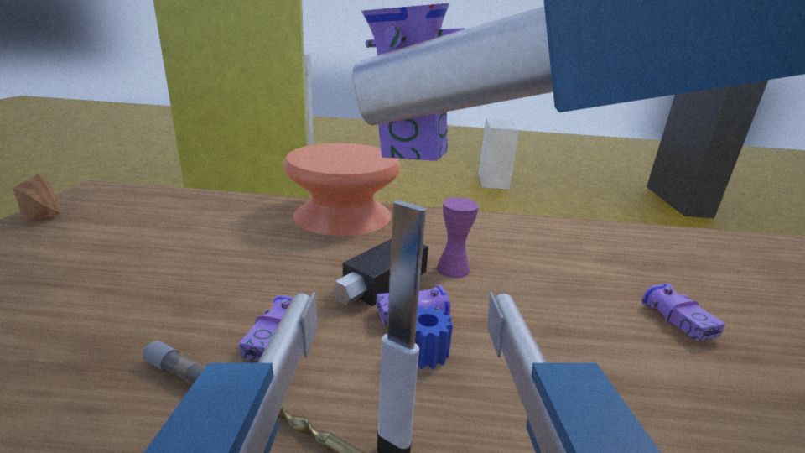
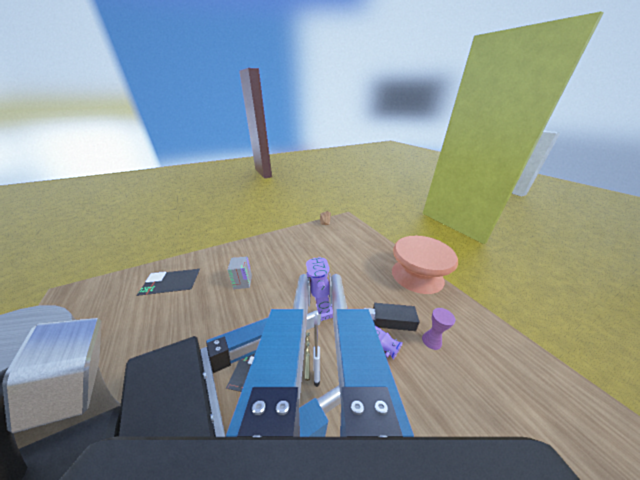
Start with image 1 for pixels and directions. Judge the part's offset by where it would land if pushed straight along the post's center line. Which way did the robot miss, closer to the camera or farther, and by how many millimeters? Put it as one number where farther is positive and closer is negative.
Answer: +6.5 mm
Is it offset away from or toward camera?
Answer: Away
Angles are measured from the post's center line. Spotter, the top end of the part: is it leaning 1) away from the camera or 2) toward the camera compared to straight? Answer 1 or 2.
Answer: 2
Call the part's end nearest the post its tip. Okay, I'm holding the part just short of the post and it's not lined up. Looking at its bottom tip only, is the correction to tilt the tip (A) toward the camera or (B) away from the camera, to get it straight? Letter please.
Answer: A
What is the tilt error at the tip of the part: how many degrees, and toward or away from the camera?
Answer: 2° away from the camera
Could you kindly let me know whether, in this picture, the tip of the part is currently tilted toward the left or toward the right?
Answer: The tip is tilted toward the right.
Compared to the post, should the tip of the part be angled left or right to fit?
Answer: Left.
